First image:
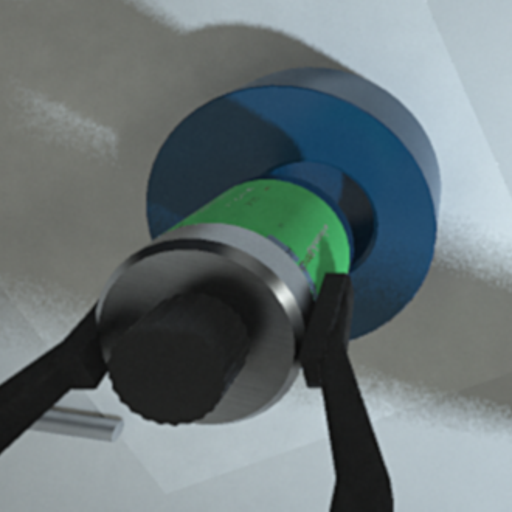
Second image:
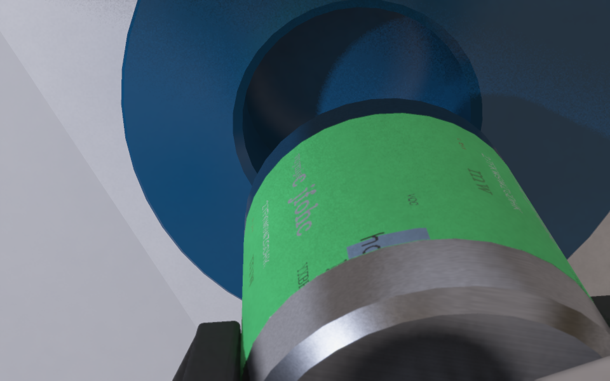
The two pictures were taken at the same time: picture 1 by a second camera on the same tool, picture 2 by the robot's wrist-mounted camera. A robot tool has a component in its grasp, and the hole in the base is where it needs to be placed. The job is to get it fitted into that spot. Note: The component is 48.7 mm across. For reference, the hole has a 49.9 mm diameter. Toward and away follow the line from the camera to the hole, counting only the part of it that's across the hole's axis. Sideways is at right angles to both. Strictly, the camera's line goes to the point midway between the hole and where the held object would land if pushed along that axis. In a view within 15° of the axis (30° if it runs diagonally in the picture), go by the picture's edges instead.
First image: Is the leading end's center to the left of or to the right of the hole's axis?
left

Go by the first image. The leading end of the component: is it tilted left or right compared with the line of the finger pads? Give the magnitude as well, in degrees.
0°

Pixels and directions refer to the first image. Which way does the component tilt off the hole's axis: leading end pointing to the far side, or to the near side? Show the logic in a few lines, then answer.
Leading end at (282, 242)
50 mm back along its center line: (208, 326)
If it were straight, that would be at (211, 342)
The difference has a component of 11.6 px to the near side
At about 3.44 px/mm, that's 11.6 / 3.44 = 3.4 mm
Its tail end leans asin(3.4 / 50) = 4° that way, so its leading end points to the far side
So: far side

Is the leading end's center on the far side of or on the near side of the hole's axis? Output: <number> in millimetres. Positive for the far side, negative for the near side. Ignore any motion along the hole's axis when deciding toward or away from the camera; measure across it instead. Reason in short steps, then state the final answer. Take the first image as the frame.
The first image: leading end at (282, 242), hole at (310, 223)
The second image: leading end at (377, 217), hole at (358, 126)
Let g be the gap along the axis, d the offset away from the first image's camera, and s the offset to the right in the first image
s ≈ -4.4 mm
In the first image it looks 9.8 mm out along the axis: 0.51 g + 0.86 d + 0.02 s = 9.8
In the second image it looks 17.0 mm out along the axis: 0.35 g - 0.57 d - 0.74 s = 17.0
Solving: g = 29.5 mm, d = -6.0 mm
So: -6.0

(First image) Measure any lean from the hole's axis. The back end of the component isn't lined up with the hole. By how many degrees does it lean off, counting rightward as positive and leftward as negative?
-3°

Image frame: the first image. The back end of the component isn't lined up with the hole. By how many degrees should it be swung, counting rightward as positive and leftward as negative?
+3°
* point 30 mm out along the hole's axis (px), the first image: (284, 262)
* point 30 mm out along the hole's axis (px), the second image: (377, 182)
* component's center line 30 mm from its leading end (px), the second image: (406, 322)
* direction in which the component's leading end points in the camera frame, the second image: [-0.06, -0.49, 0.87]
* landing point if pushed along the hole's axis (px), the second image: (359, 157)
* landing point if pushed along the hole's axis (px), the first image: (308, 206)
